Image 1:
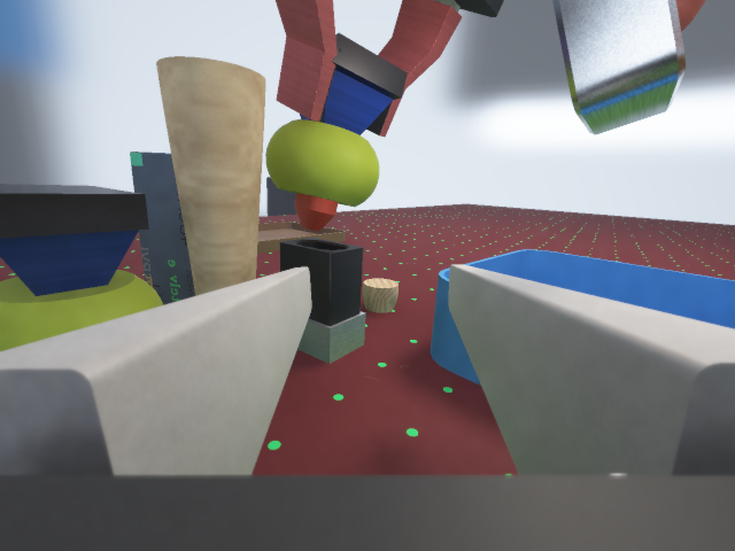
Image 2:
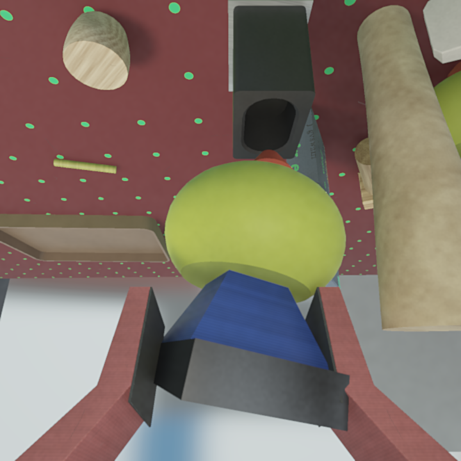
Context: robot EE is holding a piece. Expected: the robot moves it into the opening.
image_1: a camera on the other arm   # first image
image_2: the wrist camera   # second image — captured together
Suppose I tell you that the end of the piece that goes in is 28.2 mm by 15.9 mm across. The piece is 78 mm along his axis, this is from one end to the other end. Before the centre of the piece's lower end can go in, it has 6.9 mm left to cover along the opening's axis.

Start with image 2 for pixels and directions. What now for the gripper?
Tilt the piece's tail end 10 degrees right and 6 degrees to the far side, pivoting on its tip. Twist it 20 degrees counterclockwise, as seen from its tail end. Move the piece 1.0 mm right and 7.7 mm to the near side. Then slide it straight in.
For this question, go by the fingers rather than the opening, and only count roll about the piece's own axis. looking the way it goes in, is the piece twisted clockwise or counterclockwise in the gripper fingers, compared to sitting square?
clockwise
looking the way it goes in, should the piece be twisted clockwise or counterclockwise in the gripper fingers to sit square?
counterclockwise
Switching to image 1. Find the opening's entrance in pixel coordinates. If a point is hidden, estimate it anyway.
[321, 244]
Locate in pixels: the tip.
[310, 229]
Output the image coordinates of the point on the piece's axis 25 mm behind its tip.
[320, 180]
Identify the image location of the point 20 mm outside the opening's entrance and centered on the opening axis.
[322, 204]
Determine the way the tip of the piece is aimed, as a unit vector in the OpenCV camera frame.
[-0.23, 0.96, 0.15]
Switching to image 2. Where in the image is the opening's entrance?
[268, 130]
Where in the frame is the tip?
[266, 159]
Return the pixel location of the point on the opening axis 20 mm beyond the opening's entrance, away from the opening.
[270, 181]
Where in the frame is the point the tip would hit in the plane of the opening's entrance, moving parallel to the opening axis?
[265, 143]
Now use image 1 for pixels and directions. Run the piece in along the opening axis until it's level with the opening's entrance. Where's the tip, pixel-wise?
[310, 242]
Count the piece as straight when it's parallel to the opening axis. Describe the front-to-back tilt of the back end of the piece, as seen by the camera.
Leaning away from the camera
